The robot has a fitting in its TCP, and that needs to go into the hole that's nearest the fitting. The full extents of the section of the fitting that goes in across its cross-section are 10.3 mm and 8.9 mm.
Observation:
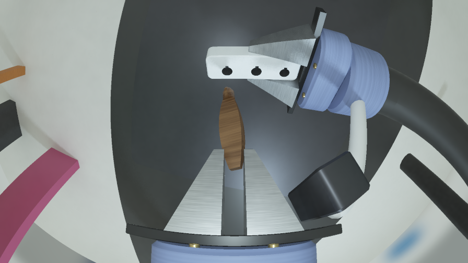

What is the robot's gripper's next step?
Tilt the fitting's rear end 5° left, pivoting on its tip. Roll it 20° clockwise, as seen from its rear end. Move the fitting 1.4 mm left. Then push it straight in.
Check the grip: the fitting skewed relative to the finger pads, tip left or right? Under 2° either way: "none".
left
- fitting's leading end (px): [228, 89]
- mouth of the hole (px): [227, 71]
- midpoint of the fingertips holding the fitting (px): [234, 152]
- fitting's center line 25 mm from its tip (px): [230, 114]
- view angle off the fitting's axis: 43°
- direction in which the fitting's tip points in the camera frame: [-0.09, -0.83, 0.55]
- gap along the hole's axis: 23.0 mm
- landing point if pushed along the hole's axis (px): [228, 71]
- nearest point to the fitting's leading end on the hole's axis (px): [226, 89]
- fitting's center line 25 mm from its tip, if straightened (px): [227, 114]
